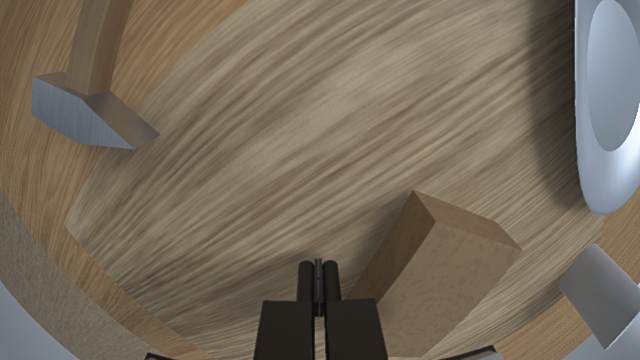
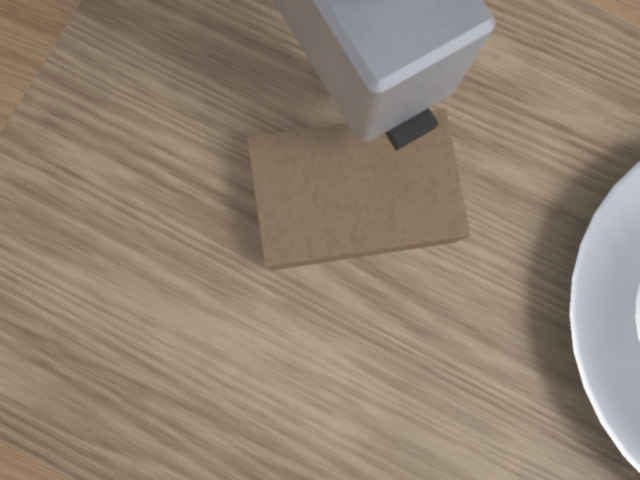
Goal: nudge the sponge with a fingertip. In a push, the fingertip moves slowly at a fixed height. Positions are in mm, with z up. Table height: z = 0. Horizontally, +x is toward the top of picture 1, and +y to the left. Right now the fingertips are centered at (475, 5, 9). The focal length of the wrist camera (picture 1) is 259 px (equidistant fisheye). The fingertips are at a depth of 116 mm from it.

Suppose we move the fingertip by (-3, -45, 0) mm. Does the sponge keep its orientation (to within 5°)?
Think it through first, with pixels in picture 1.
The push goes from (318, 265) to (408, 265).
In picture 1, it goes mostly right.
The center of mass is at (421, 292). Projected to the push's height, it's at (418, 287).
The push's line passes above the center of mass.
Pushing right, above the center of mass, turns it clockwise.
Answer: No

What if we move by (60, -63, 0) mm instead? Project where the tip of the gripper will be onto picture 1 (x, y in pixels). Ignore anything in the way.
(472, 142)
